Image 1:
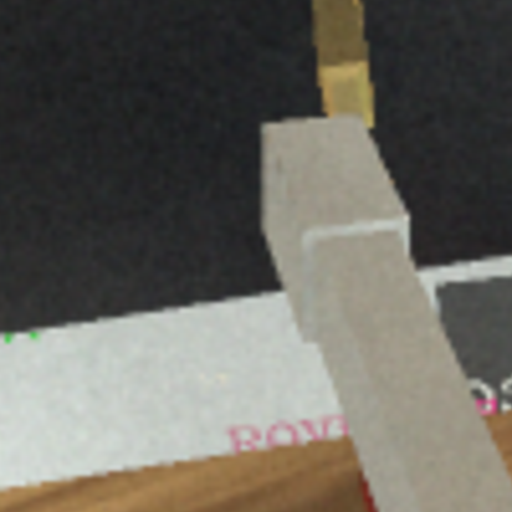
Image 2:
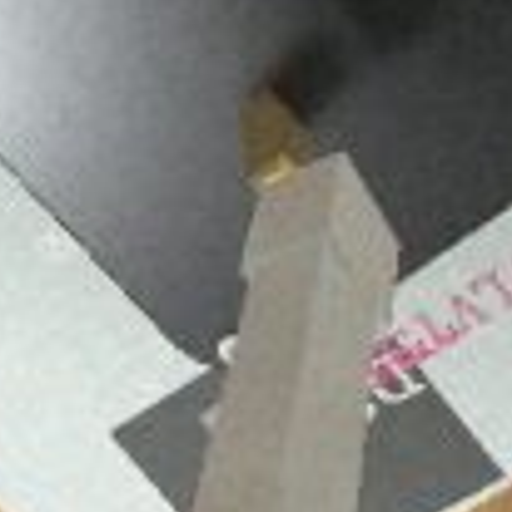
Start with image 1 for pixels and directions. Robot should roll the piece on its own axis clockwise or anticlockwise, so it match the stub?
anticlockwise

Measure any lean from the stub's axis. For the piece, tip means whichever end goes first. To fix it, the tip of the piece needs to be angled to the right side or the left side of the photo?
It needs to be angled to the right side.

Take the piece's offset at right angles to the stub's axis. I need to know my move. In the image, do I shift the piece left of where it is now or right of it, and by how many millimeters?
Right of it, 3.6 mm
